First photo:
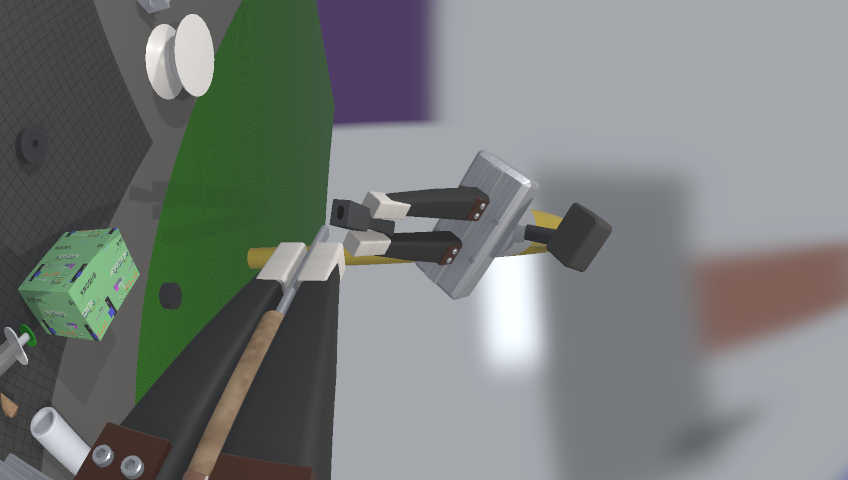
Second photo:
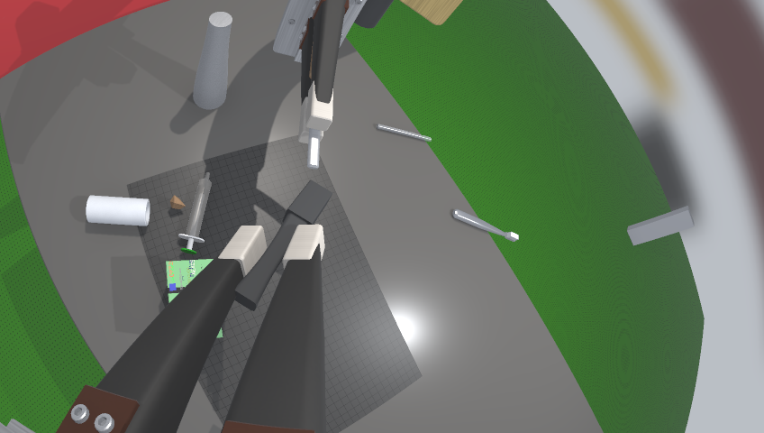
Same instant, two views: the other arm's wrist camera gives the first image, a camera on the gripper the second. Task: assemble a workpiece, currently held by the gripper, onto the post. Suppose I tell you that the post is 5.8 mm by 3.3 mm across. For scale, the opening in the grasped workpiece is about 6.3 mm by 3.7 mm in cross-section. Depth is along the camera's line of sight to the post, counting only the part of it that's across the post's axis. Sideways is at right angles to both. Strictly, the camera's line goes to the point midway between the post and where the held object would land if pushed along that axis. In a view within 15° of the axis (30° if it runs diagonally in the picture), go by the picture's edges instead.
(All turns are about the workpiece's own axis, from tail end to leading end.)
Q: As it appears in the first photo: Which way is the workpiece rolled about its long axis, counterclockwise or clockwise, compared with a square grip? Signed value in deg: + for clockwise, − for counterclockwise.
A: -29

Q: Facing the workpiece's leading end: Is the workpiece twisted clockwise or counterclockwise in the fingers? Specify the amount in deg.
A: Counterclockwise, 29°

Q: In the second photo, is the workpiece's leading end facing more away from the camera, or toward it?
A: Away

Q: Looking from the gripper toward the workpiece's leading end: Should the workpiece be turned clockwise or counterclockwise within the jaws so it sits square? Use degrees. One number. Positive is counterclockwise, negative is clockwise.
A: 29

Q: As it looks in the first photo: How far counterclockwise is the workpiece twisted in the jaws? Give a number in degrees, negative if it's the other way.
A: 29
